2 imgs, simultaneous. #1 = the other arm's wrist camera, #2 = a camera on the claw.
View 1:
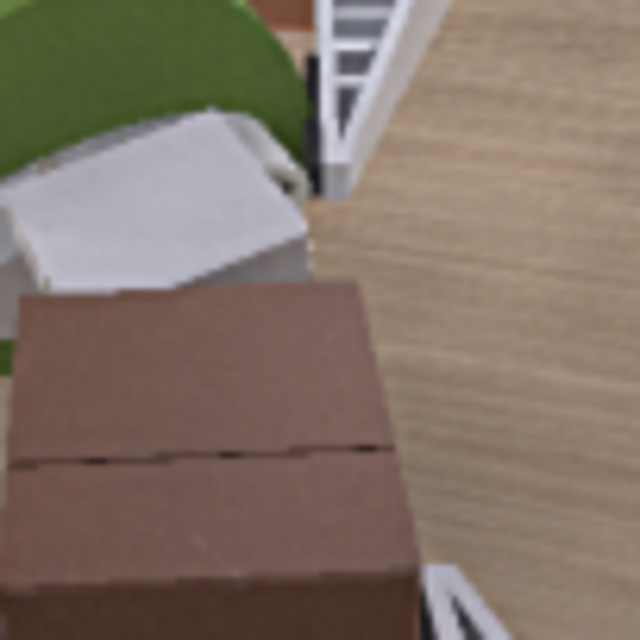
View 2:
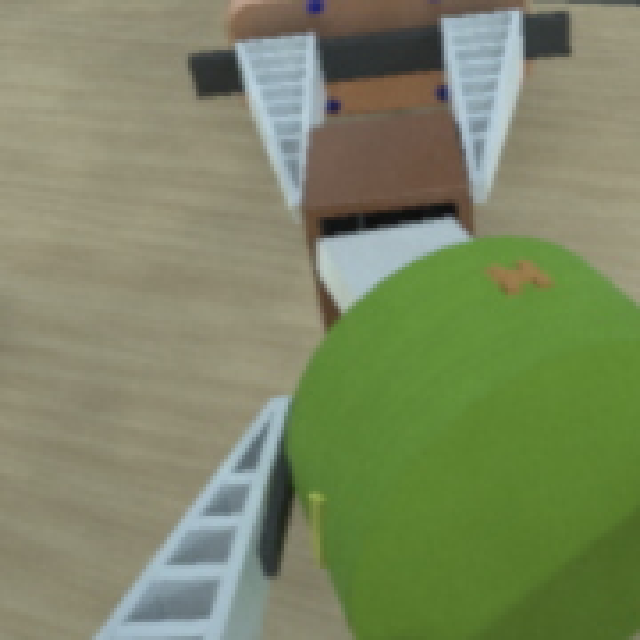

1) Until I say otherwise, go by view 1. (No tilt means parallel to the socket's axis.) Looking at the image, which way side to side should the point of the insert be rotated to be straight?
Left
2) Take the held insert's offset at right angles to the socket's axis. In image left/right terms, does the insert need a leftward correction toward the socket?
Yes
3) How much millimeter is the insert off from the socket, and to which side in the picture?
2 mm to the right
